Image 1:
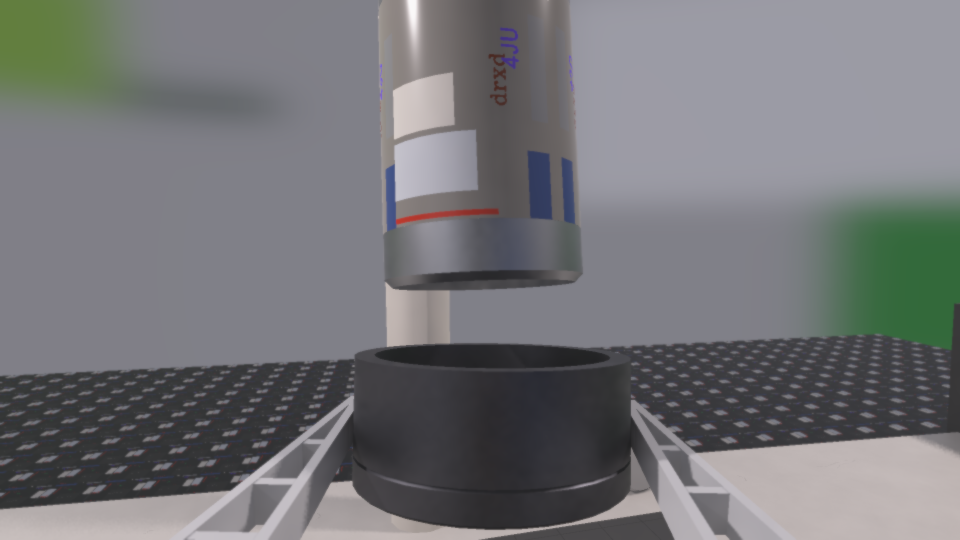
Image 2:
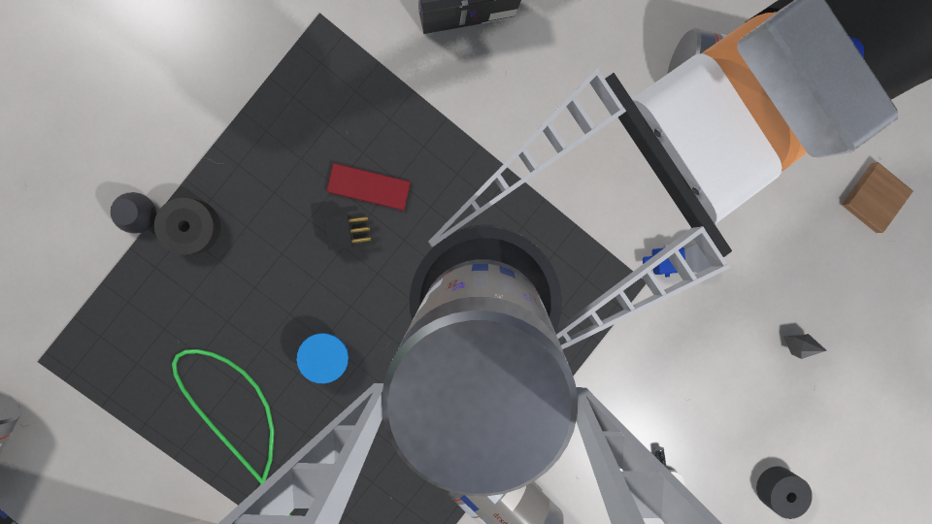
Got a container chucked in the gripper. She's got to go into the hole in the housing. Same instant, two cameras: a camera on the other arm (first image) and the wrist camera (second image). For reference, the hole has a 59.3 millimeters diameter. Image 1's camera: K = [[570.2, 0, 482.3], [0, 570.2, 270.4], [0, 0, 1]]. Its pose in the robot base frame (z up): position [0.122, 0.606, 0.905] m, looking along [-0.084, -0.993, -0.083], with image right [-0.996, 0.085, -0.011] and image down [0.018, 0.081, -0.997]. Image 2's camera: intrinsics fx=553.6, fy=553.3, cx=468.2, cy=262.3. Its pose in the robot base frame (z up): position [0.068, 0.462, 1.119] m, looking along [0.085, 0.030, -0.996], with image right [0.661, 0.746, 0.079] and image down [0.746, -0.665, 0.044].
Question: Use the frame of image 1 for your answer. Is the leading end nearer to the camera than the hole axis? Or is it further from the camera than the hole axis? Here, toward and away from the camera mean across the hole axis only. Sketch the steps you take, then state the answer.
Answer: Leading end at (483, 285), hole at (492, 353)
Gap along the axis ≈ 17.5 mm
Pushed straight in, it lands at (483, 352)
Its miss has a component of 1.1 px further from the camera
Scale that way ≈ 0.38 px/mm
Offset = 1.1 / 0.38 = 2.9 mm
So: further
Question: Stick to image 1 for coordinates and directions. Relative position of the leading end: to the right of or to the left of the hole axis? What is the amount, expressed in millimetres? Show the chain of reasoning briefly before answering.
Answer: Leading end at (483, 285), hole at (492, 353)
Gap along the axis ≈ 17.5 mm
Pushed straight in, it lands at (483, 352)
Its miss has a component of 8.9 px to the left
Scale that way ≈ 3.86 px/mm
Offset = 8.9 / 3.86 = 2.3 mm
So: left, 2.3 mm
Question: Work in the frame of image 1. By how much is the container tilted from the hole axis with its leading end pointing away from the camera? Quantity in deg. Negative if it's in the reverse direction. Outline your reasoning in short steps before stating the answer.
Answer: If it were straight, the container would be seen about 91° from end-on
It's seen about 93° from end-on
Its tail end leans 93 - 91 = 2° further from the camera, so its leading end points nearer to the camera
So: -2
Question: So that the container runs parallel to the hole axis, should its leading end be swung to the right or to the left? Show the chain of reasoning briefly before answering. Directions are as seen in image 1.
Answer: Leading end at (483, 285)
50 mm back along its center line: (477, 100)
If it were straight, that would be at (485, 98)
The difference has a component of 8.5 px to the left
At about 3.73 px/mm, that's 8.5 / 3.73 = 2.3 mm
Its tail end leans asin(2.3 / 50) = 3° that way, so its leading end points to the right
So: left
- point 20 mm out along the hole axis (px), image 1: (492, 276)
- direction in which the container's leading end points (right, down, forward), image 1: [0.03, 1.00, -0.08]
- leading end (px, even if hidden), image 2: (482, 319)
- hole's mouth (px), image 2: (485, 303)
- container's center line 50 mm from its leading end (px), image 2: (480, 358)
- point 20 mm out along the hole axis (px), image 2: (484, 311)
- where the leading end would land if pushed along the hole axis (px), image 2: (483, 311)
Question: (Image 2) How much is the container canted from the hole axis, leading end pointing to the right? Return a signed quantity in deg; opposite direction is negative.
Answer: 0
